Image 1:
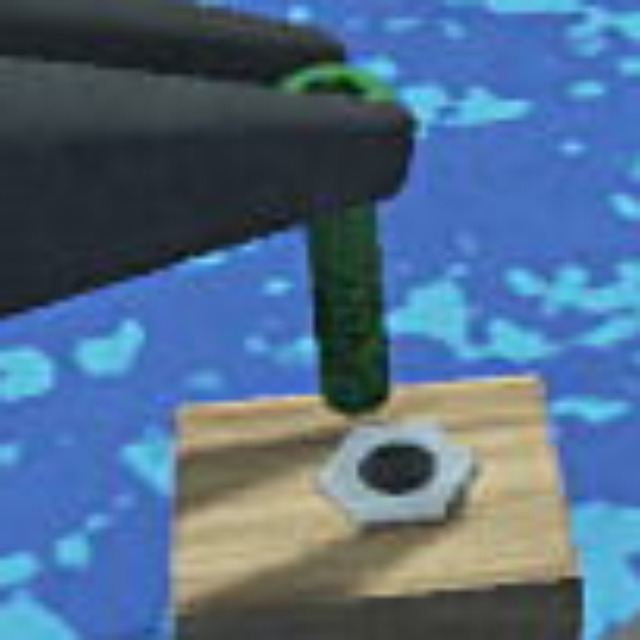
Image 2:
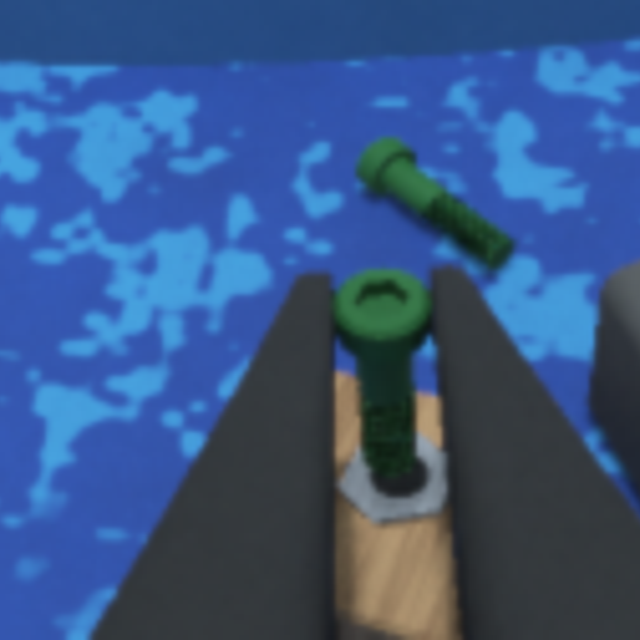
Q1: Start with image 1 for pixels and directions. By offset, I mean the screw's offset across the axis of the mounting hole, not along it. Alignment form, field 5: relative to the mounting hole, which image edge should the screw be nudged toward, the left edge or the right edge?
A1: Right edge
